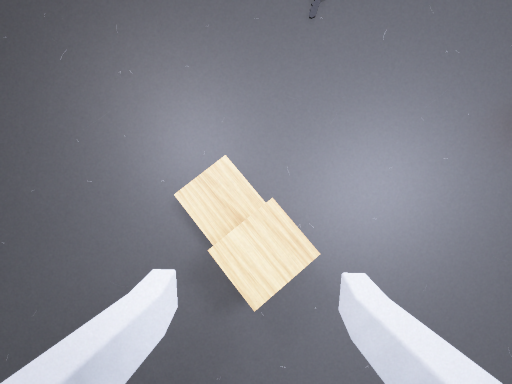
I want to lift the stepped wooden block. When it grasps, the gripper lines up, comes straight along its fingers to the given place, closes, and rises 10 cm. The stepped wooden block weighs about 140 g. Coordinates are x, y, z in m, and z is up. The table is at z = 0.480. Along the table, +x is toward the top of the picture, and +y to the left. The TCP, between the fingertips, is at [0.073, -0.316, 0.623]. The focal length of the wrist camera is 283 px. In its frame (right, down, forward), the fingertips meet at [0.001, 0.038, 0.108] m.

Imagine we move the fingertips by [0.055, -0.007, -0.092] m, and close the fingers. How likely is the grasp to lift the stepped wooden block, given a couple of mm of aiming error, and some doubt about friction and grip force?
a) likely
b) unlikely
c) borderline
b
